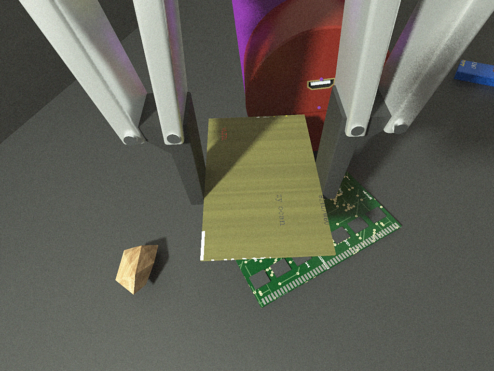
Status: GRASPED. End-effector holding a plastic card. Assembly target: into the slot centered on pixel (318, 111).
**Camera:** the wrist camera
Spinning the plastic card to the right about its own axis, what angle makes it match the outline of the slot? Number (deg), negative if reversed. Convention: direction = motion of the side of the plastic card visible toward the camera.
-5
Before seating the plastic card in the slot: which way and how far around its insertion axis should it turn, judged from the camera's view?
counterclockwise 5°
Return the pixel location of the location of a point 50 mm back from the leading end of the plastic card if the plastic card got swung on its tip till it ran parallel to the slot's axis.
[262, 186]
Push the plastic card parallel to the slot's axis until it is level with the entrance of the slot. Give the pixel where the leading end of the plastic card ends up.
[255, 97]
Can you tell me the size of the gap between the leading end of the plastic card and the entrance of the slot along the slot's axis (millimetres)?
17.7 mm
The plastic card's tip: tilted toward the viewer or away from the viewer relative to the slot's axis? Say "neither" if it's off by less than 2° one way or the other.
neither
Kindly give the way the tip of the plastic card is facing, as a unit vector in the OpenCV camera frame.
[-0.03, -0.79, 0.62]
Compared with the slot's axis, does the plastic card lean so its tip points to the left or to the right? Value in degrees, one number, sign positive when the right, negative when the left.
0
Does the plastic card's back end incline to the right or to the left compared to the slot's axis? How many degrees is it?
0°
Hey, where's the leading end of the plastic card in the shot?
[256, 116]
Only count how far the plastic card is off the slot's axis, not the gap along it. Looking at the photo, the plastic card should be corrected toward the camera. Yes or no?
No
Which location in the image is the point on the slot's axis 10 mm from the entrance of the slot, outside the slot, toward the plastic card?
[321, 122]
